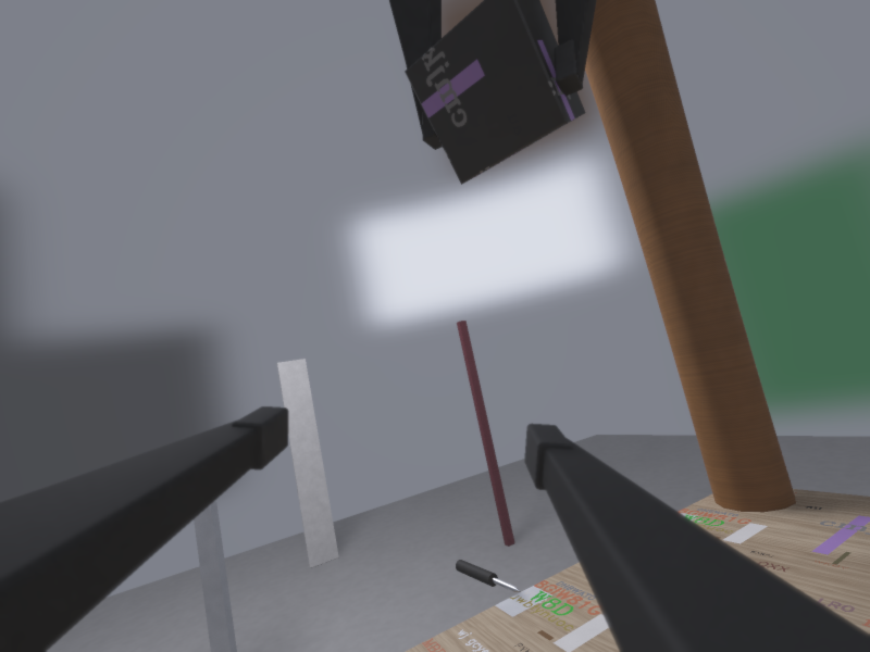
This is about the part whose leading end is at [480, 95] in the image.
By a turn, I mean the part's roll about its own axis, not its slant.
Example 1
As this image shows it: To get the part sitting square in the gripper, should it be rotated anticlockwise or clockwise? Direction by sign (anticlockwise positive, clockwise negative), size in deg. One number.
-10
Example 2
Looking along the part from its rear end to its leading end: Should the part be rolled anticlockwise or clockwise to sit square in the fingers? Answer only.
anticlockwise
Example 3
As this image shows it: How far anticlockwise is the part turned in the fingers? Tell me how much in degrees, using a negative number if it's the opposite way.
10
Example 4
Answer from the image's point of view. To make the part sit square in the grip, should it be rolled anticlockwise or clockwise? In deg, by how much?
10° clockwise
